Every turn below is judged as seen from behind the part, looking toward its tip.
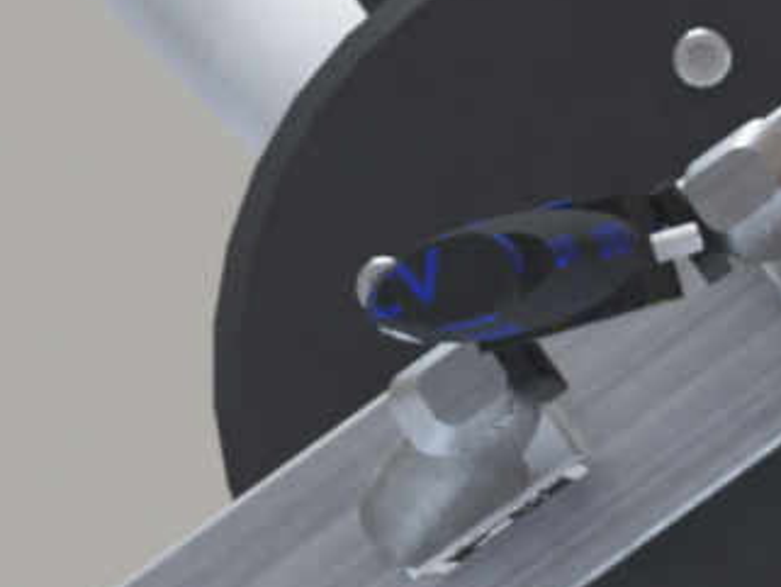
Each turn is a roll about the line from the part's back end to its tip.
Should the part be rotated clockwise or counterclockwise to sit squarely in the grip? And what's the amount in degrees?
Clockwise, 20°
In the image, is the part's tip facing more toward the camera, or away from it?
Toward
